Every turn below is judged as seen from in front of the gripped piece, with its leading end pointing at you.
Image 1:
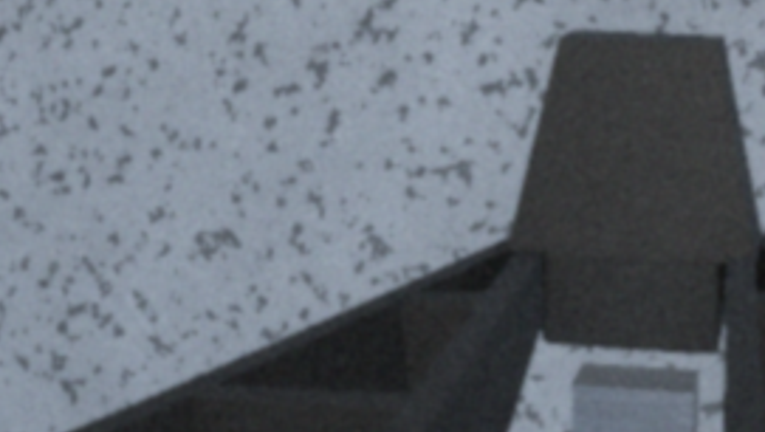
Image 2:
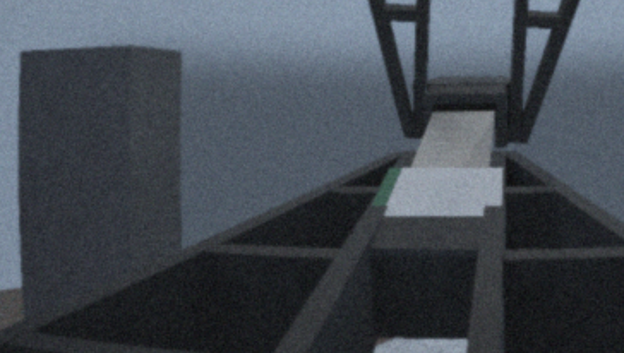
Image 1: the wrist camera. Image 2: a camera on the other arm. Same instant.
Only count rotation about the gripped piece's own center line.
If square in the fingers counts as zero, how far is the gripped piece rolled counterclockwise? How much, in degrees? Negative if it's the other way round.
4
